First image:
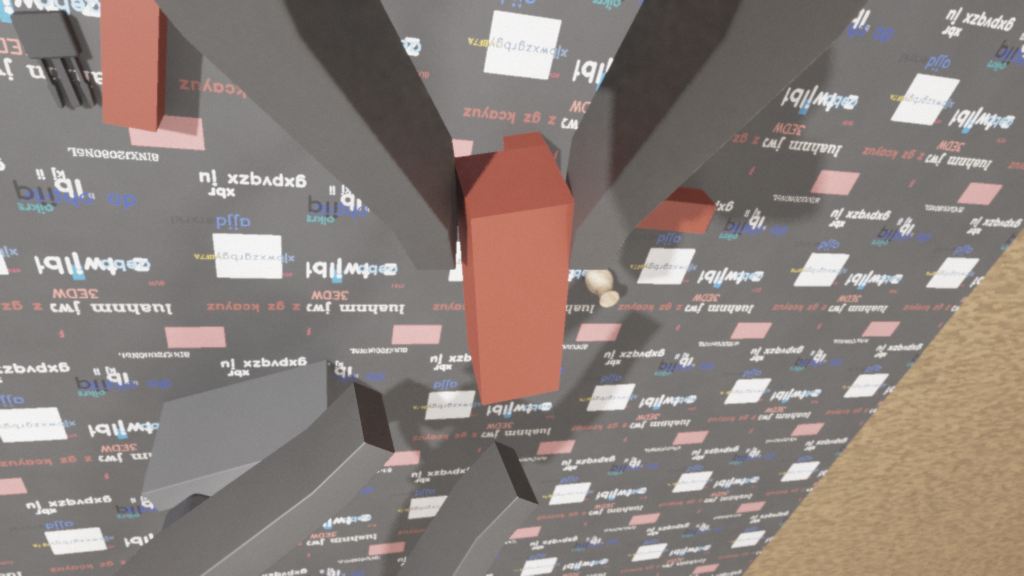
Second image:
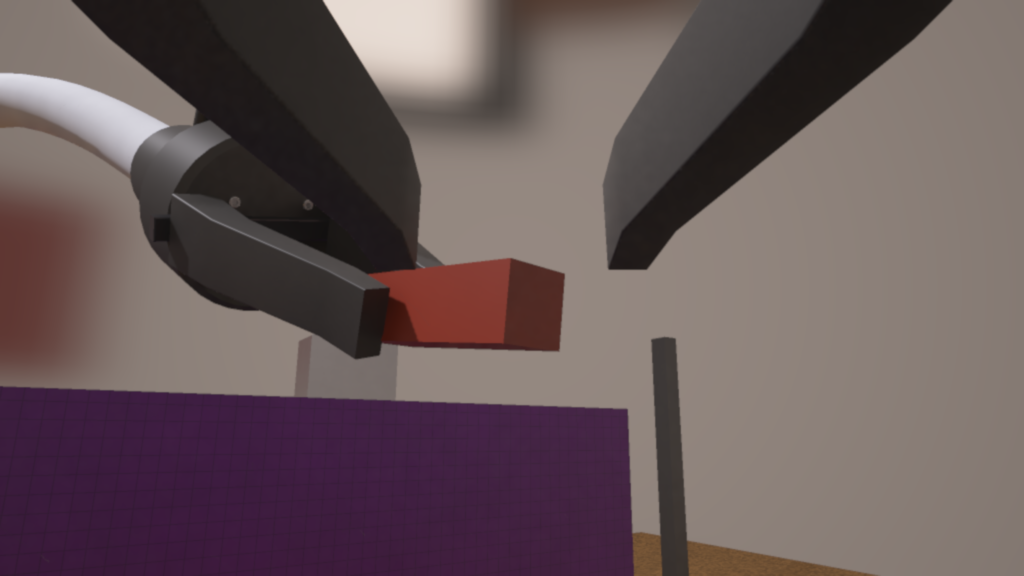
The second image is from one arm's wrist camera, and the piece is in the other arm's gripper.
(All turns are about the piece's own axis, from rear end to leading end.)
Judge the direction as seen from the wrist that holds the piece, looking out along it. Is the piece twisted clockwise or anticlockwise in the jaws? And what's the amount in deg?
Anticlockwise, 13°

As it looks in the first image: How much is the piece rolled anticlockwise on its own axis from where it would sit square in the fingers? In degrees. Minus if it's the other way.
13
